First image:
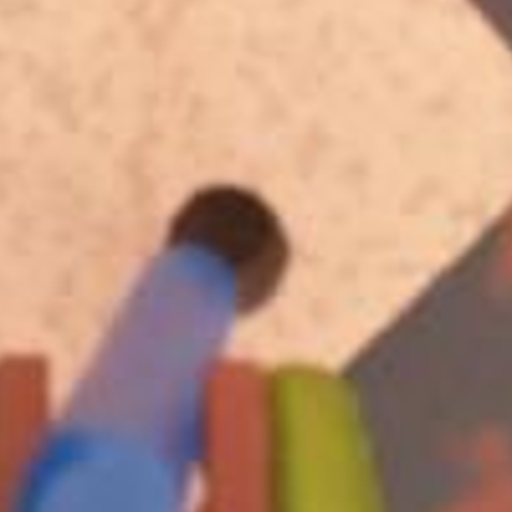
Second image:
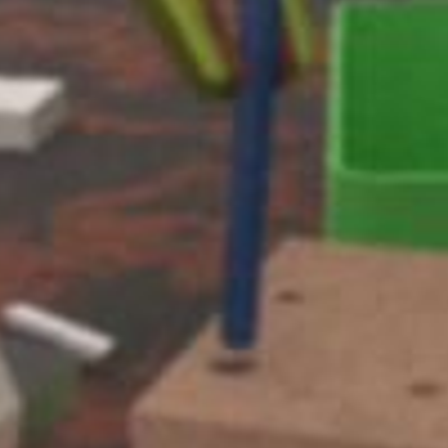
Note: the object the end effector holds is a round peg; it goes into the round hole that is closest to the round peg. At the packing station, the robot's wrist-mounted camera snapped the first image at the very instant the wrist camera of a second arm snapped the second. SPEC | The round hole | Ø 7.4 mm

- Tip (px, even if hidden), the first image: (185, 299)
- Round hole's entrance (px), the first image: (225, 251)
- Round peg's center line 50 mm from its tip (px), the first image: (110, 485)
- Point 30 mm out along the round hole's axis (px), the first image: (242, 328)
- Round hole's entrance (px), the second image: (232, 365)
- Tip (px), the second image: (237, 346)
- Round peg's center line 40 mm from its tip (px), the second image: (255, 82)
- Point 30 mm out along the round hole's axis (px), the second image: (233, 174)
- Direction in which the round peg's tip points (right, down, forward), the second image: [-0.02, 0.86, 0.51]
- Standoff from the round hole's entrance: 1.9 mm
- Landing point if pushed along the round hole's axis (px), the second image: (237, 357)
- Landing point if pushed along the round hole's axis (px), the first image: (185, 295)
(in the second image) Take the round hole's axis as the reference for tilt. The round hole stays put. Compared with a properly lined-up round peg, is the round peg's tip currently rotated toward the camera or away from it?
The tip is rotated 2° toward the camera.
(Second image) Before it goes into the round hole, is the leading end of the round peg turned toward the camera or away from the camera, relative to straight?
toward
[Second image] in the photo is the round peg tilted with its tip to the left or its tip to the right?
left
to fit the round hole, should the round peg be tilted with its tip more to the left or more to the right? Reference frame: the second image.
right
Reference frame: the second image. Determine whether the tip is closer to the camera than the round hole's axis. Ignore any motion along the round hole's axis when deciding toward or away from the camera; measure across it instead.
No
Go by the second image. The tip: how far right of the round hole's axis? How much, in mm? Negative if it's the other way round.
0.8
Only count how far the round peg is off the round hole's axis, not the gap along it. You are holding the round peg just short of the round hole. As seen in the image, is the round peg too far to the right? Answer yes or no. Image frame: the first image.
No
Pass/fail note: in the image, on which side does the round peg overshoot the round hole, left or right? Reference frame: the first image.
Left
